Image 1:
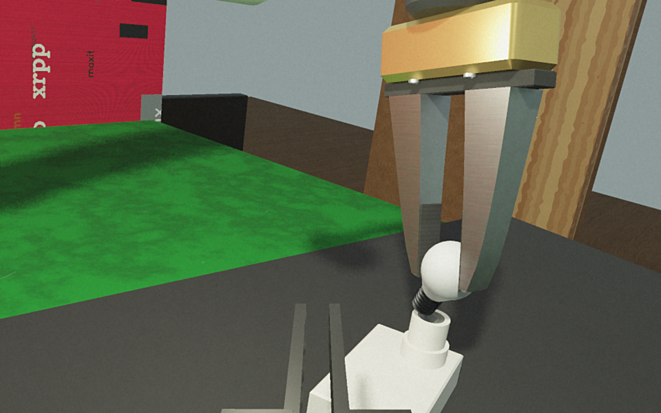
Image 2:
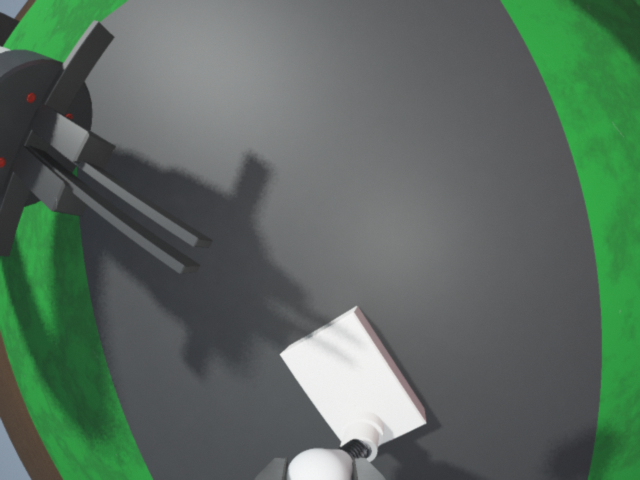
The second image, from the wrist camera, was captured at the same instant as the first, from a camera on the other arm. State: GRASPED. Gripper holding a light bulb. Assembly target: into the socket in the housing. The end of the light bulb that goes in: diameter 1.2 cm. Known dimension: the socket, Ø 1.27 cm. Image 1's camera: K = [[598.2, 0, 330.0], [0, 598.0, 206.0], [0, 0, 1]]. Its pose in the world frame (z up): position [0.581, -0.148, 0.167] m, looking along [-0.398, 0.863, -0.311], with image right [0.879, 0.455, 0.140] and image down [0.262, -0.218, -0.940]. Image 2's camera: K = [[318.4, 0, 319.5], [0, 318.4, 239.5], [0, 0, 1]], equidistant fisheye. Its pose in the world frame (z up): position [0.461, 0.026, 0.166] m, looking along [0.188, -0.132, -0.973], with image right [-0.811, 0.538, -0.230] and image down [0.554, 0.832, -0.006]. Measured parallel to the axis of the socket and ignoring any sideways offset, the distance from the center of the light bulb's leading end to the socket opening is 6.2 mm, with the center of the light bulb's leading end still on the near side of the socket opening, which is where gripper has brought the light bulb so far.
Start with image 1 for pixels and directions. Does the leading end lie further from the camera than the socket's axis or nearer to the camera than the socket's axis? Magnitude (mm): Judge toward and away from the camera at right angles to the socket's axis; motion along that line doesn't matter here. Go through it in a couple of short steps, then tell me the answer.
Image 1: leading end at (422, 305), socket at (431, 316)
Image 2: leading end at (359, 448), socket at (358, 450)
Let g be the gap along the axis, d the offset away from image 1's camera, and s the offset to the right in image 1
s ≈ -4.9 mm
In image 1 it looks 4.0 mm out along the axis: 0.89 g + 0.45 d = 4.0
In image 2 it looks 0.2 mm across the axis (right is positive): 0.8 d - 0.6 s = 0.2
Solving: g = 6.2 mm, d = -3.4 mm
Final answer: nearer, 3.4 mm
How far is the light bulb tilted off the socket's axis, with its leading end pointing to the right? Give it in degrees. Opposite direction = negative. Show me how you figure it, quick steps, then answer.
Leading end at (422, 305)
30 mm back along its center line: (454, 266)
If it were straight, that would be at (435, 244)
The difference has a component of 22.7 px to the right
At about 2.37 px/mm, that's 22.7 / 2.37 = 9.6 mm
Its tail end leans asin(9.6 / 30) = 19° that way, so its leading end points to the left
Final answer: -19
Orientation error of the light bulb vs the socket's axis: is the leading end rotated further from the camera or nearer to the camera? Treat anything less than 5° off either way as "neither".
further
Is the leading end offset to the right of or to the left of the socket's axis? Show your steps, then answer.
Leading end at (422, 305), socket at (431, 316)
Gap along the axis ≈ 6.2 mm
Pushed straight in, it lands at (420, 317)
Its miss has a component of 10.8 px to the left
Scale that way ≈ 2.21 px/mm
Offset = 10.8 / 2.21 = 4.9 mm
Final answer: left
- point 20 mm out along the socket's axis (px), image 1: (439, 277)
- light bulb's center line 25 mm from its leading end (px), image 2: (321, 475)
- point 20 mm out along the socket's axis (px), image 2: (352, 477)
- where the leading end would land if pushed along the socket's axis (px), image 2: (360, 441)
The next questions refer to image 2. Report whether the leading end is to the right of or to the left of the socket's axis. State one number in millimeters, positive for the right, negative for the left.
0.2
